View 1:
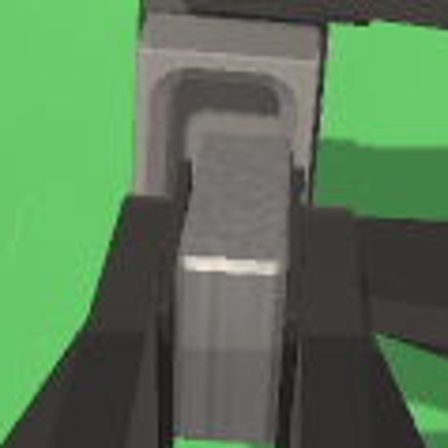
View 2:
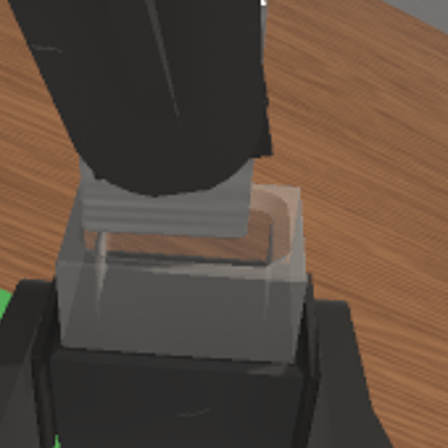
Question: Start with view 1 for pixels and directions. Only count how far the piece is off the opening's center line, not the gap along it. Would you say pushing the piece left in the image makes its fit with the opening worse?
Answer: No
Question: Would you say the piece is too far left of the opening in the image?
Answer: No
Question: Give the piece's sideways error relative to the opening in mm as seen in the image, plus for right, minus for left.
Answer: +3 mm
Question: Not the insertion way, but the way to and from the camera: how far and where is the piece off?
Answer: 2 mm too far from the camera
